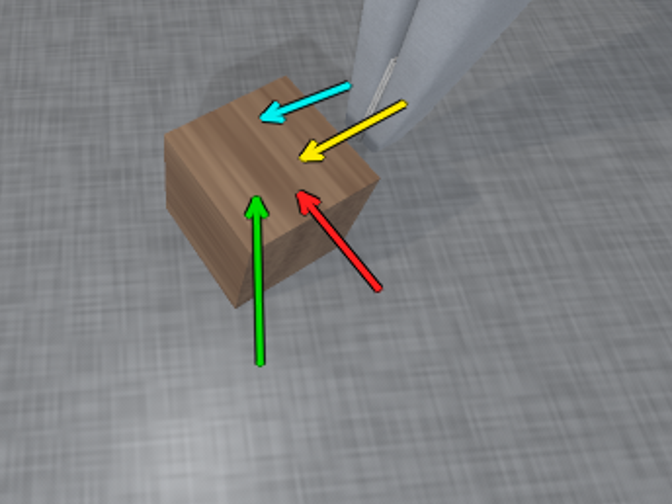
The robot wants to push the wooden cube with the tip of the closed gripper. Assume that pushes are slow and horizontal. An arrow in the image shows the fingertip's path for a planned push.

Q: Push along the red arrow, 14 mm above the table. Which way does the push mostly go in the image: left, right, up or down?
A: up

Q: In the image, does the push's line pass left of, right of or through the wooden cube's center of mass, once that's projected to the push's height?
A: Right of it

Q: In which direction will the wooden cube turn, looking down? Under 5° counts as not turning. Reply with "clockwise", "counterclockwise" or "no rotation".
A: counterclockwise
